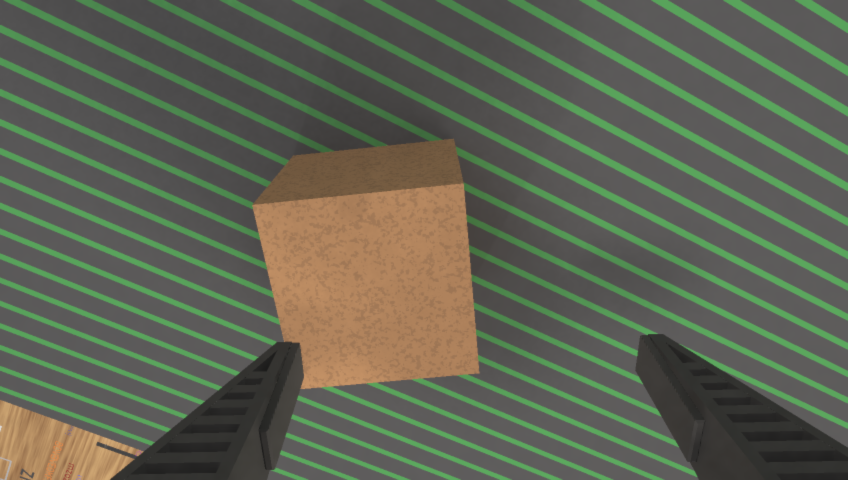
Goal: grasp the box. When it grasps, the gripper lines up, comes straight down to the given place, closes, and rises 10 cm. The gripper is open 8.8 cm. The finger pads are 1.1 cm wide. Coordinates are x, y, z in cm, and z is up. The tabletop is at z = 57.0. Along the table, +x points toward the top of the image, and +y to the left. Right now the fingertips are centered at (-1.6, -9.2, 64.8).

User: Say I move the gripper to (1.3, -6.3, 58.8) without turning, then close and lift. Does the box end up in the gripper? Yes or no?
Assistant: Yes

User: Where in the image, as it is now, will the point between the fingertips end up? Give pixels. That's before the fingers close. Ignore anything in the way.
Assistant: (374, 182)

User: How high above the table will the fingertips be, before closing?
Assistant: 1.8 cm

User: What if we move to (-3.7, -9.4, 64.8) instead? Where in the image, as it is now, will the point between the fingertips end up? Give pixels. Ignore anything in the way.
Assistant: (475, 417)

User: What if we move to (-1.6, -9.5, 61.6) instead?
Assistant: (471, 298)

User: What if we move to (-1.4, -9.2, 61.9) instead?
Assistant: (462, 296)

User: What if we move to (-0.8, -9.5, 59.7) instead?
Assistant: (467, 250)
